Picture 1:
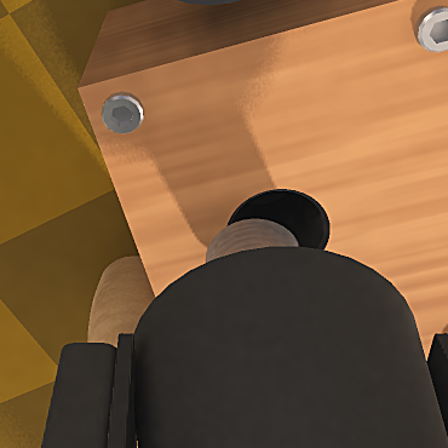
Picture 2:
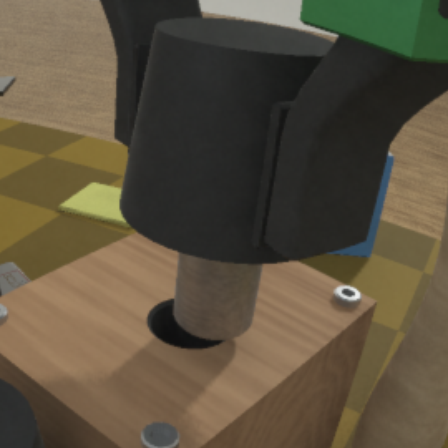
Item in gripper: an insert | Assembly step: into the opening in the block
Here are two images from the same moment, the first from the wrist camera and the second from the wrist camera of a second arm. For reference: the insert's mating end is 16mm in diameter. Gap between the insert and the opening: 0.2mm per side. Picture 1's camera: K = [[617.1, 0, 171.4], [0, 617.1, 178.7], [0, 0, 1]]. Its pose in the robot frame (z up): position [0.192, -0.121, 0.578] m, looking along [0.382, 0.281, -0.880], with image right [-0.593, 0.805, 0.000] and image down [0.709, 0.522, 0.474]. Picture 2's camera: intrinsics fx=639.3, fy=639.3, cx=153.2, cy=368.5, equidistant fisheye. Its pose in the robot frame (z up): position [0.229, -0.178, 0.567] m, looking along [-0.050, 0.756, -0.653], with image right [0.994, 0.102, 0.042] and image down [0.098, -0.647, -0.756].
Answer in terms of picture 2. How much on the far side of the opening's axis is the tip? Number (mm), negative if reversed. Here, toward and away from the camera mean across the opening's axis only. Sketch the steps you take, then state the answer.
Picture 2: tip at (212, 317), opening at (190, 321)
Picture 1: tip at (252, 256), opening at (277, 234)
Let g be the gap along the axis, d the offset away from picture 2's camera, and s the offset to the right in picture 2
s ≈ 4.4 mm
In picture 2 it looks 1.4 mm out along the axis: 0.81 g + 0.59 d - 0.01 s = 1.4
In picture 1 it looks -5.0 mm across the axis (right is positive): 0.58 d - 0.82 s = -5.0
Solving: g = 3.5 mm, d = -2.4 mm
So: -2.4
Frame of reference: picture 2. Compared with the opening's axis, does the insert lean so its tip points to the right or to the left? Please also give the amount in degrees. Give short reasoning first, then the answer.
Tip at (212, 317)
50 mm back along its center line: (245, 69)
If it were straight, that would be at (239, 69)
The difference has a component of 5.6 px to the right
At about 6.18 px/mm, that's 5.6 / 6.18 = 0.9 mm
Its tail end leans asin(0.9 / 50) = 1° that way, so its tip points to the left
So: left, 1°
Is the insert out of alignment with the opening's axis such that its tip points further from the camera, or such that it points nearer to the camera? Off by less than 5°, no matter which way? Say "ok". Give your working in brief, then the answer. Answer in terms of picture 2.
Tip at (212, 317)
50 mm back along its center line: (245, 69)
If it were straight, that would be at (239, 69)
The difference has a component of 1.0 px further from the camera
At about 1.38 px/mm, that's 1.0 / 1.38 = 0.7 mm
Its tail end leans asin(0.7 / 50) = 1° that way, so its tip points nearer to the camera
So: ok
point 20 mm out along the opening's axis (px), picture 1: (298, 311)
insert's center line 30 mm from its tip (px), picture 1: (279, 398)
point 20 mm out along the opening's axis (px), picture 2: (198, 237)
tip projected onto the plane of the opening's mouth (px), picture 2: (210, 331)
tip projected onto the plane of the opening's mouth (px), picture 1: (250, 244)
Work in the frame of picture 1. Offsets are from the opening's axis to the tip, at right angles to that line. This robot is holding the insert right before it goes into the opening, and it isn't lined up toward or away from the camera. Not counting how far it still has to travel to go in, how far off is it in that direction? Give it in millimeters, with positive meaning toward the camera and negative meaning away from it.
-0.7 mm
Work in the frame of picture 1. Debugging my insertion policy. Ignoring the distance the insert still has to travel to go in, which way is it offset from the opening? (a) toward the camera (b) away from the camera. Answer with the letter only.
b
